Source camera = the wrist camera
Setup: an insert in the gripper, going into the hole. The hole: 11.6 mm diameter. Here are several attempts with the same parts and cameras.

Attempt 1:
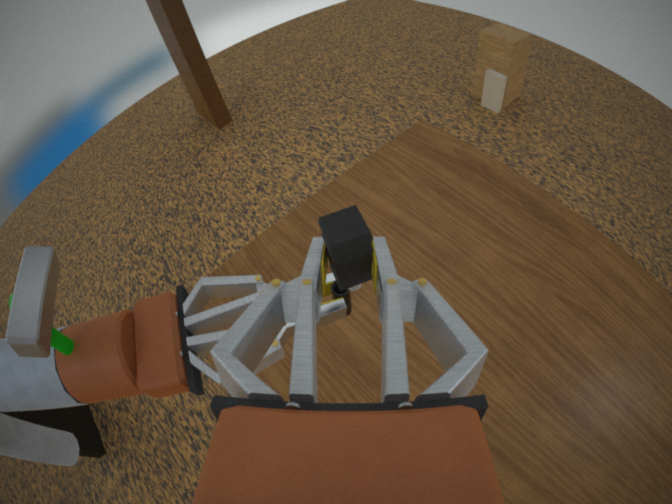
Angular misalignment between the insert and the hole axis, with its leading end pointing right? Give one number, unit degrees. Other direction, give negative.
2

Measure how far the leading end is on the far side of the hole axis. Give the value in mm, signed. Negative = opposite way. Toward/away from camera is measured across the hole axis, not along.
-4.5

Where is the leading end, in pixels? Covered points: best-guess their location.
[353, 284]

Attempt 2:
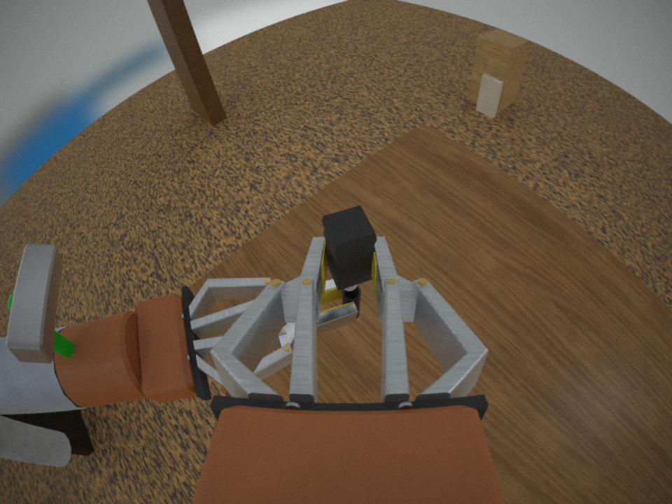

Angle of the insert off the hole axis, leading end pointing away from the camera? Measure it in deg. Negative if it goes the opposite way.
0

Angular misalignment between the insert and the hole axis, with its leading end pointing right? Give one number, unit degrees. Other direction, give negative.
0

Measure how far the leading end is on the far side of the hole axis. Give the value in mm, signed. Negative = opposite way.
-0.2

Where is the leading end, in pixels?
[349, 284]

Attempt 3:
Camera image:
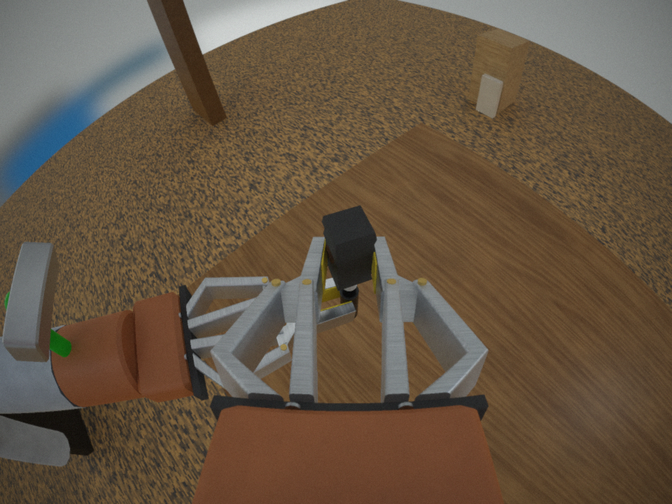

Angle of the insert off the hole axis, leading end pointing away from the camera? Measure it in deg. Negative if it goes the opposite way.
0

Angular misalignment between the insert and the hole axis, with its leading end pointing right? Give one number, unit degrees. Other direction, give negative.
0

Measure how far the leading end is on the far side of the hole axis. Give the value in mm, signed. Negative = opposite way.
0.0

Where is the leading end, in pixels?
[349, 284]

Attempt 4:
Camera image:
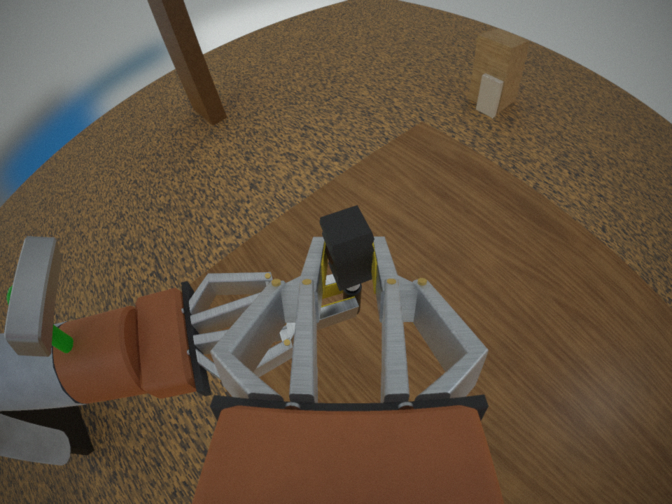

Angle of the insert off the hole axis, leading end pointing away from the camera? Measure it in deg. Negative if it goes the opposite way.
0

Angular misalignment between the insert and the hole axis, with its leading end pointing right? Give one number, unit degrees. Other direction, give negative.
3

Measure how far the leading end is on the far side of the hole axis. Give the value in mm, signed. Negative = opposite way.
-3.1

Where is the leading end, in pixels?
[352, 284]
